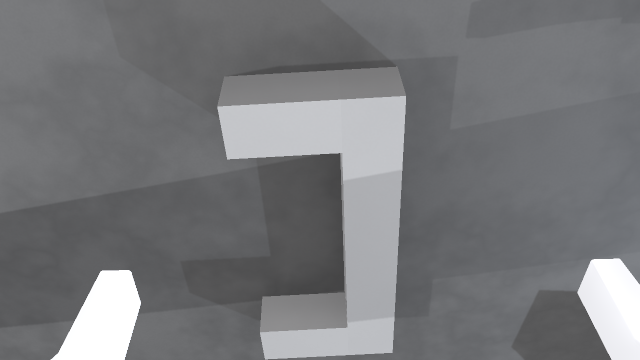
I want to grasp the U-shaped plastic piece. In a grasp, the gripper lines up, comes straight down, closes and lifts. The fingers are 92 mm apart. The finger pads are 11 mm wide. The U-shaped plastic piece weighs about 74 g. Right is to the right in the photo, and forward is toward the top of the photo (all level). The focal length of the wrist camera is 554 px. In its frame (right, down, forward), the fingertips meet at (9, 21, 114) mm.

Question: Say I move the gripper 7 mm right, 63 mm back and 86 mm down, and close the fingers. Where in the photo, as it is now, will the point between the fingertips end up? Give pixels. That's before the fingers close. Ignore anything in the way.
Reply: (354, 224)

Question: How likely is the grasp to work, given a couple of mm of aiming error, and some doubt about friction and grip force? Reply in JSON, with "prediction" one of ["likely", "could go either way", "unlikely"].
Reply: {"prediction": "likely"}

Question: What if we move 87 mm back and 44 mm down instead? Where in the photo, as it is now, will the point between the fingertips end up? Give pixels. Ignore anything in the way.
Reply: (340, 351)

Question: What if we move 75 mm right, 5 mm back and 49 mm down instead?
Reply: (609, 156)

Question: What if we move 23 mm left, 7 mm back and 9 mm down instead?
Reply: (256, 275)

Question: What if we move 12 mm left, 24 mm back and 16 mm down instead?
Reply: (305, 298)
